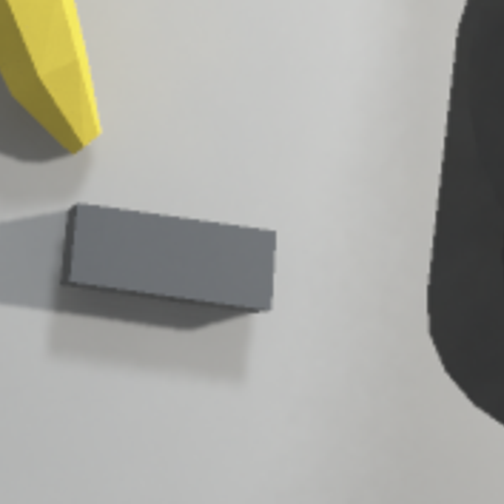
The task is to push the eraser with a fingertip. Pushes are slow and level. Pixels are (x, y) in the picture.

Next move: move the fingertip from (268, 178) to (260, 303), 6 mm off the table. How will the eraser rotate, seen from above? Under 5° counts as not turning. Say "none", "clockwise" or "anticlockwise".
clockwise
